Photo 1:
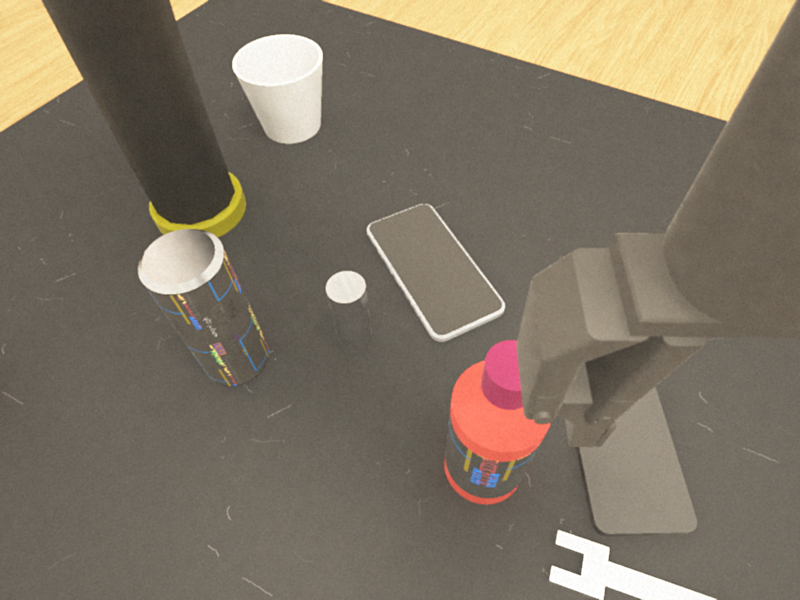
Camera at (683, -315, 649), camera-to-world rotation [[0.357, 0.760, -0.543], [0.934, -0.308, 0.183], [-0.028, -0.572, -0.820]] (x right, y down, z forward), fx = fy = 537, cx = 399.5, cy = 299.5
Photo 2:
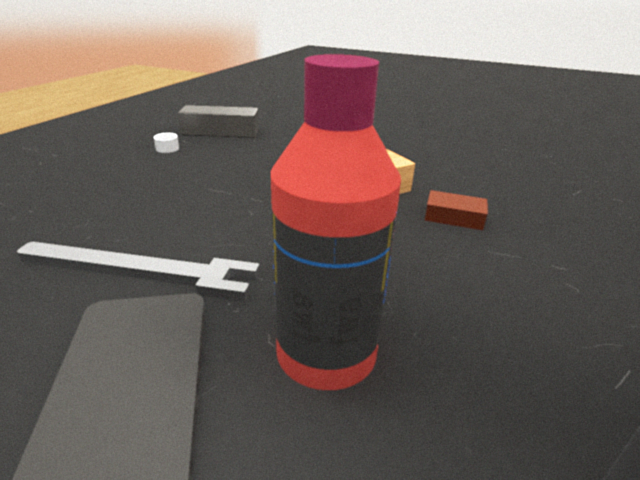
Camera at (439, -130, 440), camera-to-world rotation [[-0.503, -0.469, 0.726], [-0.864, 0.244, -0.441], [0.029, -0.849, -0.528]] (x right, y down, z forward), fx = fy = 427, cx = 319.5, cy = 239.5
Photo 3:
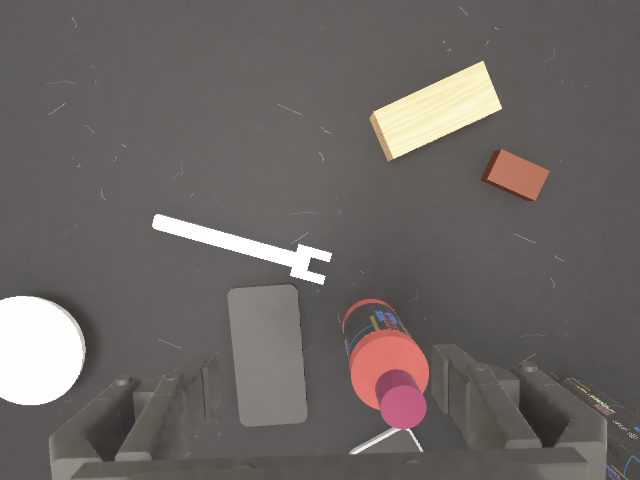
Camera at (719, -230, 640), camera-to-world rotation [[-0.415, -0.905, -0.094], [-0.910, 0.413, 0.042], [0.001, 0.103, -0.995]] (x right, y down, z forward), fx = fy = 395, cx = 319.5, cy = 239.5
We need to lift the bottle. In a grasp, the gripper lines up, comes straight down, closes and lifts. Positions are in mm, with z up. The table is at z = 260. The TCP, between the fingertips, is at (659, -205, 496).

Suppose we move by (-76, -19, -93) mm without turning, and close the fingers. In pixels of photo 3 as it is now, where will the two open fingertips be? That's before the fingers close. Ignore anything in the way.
(337, 402) and (464, 398)

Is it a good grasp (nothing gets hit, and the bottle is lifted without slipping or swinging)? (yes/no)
yes
